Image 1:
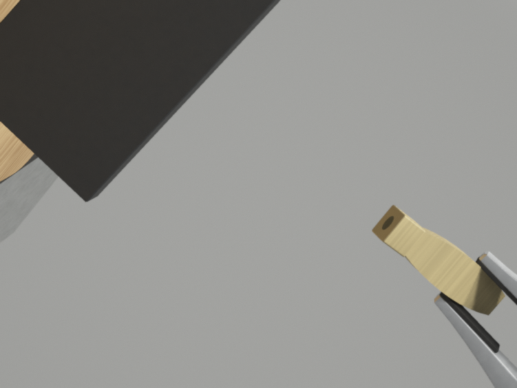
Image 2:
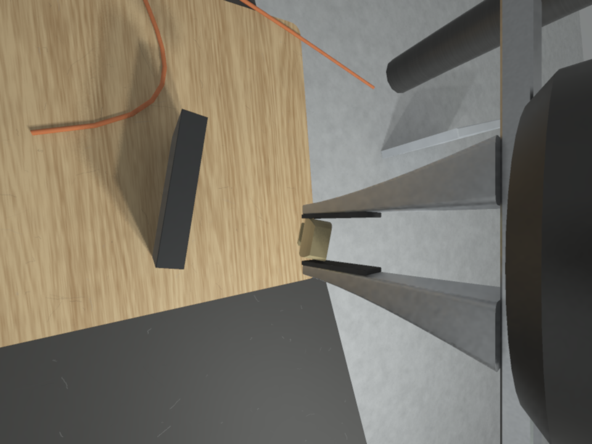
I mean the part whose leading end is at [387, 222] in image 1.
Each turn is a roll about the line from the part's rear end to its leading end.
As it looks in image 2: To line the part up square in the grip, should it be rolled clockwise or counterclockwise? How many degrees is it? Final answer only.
11° counterclockwise
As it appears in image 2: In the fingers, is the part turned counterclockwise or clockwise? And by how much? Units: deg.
11° clockwise
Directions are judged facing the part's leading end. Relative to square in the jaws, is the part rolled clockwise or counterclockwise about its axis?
Counterclockwise
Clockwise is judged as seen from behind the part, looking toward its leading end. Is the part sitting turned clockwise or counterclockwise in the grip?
Clockwise
